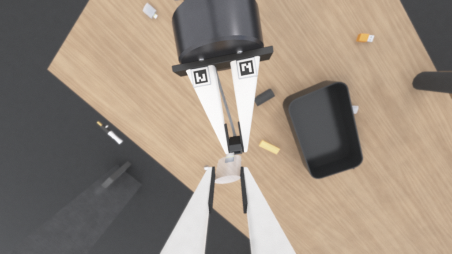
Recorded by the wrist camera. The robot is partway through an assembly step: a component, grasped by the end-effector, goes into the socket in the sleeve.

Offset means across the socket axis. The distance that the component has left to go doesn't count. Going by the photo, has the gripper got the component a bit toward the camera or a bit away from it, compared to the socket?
A bit toward the camera, 4.3 mm.

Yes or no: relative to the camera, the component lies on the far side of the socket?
No

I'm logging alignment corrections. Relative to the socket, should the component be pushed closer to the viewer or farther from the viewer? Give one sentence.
It should be pushed farther from the viewer.

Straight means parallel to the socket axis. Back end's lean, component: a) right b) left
b

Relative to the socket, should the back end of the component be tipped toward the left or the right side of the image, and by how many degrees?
Toward the right side, 5.5 degrees

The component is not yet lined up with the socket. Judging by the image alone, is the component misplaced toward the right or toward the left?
Toward the left

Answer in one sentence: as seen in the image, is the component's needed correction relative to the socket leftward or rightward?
Its needed correction is rightward.

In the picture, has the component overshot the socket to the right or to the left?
It has overshot to the left.
